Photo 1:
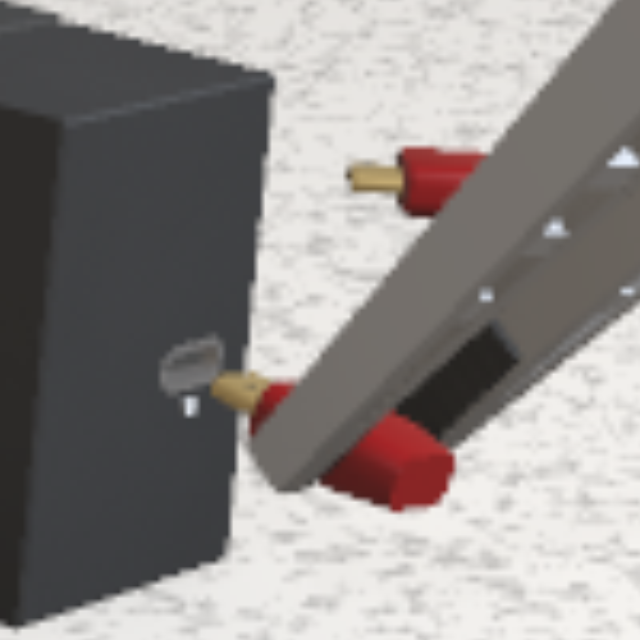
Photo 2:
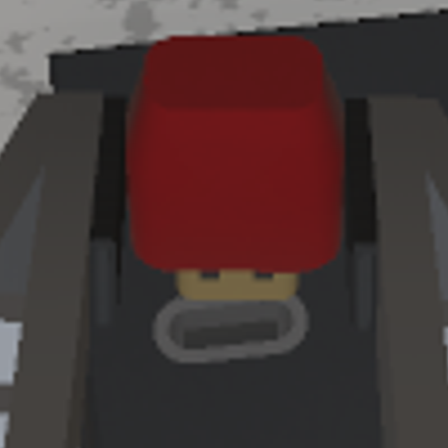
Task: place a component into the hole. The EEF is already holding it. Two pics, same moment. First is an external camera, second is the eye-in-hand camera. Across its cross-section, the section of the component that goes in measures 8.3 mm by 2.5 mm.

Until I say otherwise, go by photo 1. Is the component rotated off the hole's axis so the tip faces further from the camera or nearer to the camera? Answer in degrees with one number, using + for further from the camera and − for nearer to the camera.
-3
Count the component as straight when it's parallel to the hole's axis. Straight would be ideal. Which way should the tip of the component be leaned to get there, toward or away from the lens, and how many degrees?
Away from the lens, 3°
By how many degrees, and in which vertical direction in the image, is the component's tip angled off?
10° up
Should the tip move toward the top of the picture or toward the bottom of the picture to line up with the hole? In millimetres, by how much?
1 mm up
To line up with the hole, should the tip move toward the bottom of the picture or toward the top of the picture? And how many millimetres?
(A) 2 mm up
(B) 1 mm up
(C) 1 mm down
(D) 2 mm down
B
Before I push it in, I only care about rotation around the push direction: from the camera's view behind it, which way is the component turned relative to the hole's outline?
Clockwise
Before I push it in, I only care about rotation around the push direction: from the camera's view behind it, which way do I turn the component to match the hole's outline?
Counterclockwise
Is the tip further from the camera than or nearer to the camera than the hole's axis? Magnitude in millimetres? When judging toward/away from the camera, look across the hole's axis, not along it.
0 mm
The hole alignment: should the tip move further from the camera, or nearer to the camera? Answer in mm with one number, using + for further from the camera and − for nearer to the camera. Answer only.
0
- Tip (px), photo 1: [232, 383]
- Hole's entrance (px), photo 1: [191, 365]
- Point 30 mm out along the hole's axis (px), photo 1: [435, 435]
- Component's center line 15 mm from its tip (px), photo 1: [348, 444]
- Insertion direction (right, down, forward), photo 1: [-0.78, -0.22, 0.59]
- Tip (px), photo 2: [237, 286]
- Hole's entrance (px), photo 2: [230, 325]
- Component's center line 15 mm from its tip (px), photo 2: [235, 159]
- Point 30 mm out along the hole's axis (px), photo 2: [237, 140]
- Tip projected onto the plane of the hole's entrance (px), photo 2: [236, 317]
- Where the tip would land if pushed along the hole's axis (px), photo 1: [188, 371]
